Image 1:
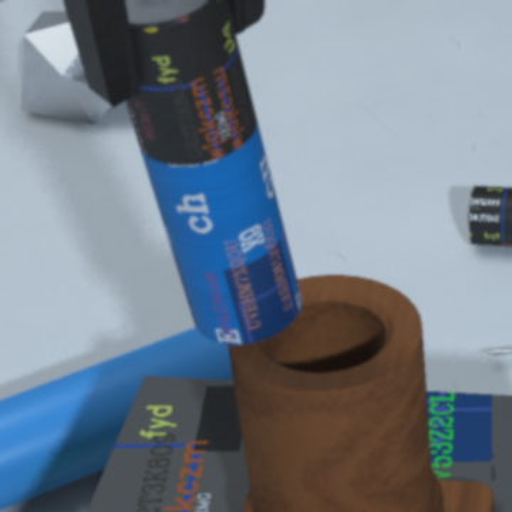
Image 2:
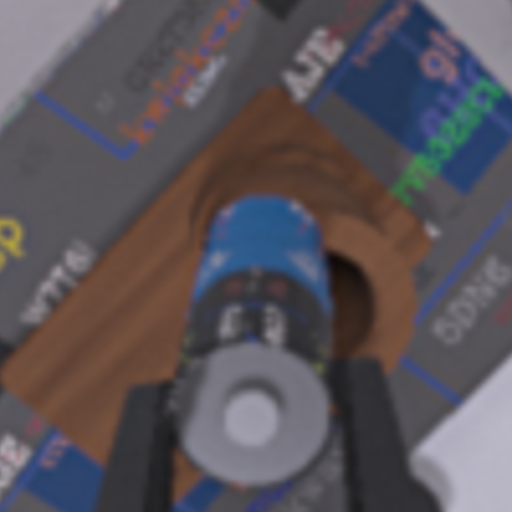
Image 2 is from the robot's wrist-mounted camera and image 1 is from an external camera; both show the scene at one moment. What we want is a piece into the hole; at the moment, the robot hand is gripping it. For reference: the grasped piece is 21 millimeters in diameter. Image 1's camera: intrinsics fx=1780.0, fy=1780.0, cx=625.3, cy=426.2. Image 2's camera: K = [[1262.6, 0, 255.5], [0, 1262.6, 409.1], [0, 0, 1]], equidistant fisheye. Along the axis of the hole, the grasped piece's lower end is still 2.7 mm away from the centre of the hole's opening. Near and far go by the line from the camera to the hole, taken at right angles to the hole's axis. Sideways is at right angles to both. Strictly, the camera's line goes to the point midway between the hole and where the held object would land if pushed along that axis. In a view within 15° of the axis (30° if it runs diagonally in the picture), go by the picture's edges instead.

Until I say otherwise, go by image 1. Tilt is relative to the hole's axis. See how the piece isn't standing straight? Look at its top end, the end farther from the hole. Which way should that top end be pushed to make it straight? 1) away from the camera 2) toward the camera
1
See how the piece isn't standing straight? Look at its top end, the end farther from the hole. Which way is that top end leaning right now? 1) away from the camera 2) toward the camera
2
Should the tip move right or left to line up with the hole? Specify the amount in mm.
Right, 14.1 mm
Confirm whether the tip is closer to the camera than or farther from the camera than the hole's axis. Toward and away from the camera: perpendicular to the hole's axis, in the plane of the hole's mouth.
Farther
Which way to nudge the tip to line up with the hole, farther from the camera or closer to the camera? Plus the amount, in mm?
Closer, 6.0 mm
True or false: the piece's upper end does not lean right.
true
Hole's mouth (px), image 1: (325, 330)
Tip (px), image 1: (247, 309)
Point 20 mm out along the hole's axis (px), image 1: (315, 244)
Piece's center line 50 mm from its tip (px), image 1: (187, 92)
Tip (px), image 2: (264, 253)
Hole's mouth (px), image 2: (315, 312)
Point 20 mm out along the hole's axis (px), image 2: (332, 349)
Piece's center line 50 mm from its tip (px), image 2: (256, 356)
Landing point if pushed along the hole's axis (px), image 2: (263, 249)
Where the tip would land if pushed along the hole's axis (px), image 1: (249, 320)
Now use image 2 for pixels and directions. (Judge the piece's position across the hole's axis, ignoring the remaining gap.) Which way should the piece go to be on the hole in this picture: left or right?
right
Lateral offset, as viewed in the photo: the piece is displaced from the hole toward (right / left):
Left
